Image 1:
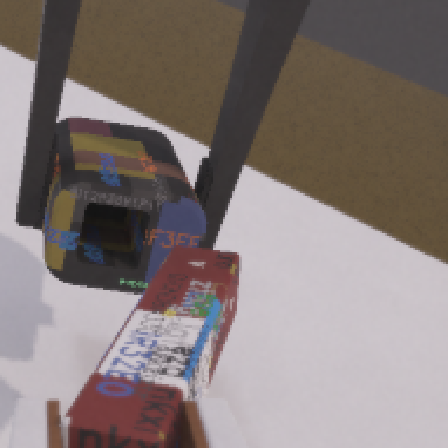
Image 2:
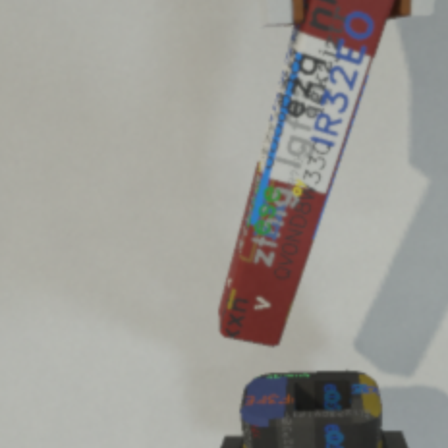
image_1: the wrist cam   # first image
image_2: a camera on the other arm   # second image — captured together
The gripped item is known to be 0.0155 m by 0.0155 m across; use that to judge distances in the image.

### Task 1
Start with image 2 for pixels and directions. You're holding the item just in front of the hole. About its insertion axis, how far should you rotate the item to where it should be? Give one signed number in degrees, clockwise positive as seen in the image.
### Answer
+10°
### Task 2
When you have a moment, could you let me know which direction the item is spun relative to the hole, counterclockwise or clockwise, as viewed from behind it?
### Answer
Counterclockwise
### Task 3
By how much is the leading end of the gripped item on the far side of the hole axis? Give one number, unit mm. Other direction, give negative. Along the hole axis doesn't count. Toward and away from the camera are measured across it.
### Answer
-1
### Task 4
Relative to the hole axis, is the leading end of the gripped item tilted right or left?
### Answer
Left
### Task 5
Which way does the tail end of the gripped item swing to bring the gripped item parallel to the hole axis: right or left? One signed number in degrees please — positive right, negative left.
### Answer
-20
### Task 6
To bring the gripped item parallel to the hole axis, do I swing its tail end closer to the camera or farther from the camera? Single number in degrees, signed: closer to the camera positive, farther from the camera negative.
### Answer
-3
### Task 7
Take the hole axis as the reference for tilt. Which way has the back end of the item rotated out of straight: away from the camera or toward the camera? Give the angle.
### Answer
Toward the camera, 3°
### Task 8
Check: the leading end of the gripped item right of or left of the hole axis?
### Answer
Left
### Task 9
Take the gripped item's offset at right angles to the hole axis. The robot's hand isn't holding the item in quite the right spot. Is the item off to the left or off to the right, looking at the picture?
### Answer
It's off to the left.
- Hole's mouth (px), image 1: (112, 236)
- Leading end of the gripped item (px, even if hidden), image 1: (204, 279)
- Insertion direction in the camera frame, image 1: [0.02, -0.38, 0.93]
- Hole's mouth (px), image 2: (322, 394)
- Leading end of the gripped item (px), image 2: (247, 329)
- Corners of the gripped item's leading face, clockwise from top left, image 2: (220, 311), (269, 322), (275, 347), (222, 337)
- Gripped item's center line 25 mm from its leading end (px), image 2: (273, 239)
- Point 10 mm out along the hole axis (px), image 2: (321, 363)
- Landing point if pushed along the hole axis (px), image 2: (254, 400)
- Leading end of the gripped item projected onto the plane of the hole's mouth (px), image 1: (189, 241)
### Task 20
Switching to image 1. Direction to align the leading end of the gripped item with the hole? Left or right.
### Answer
Left
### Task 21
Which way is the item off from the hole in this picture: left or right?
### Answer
right
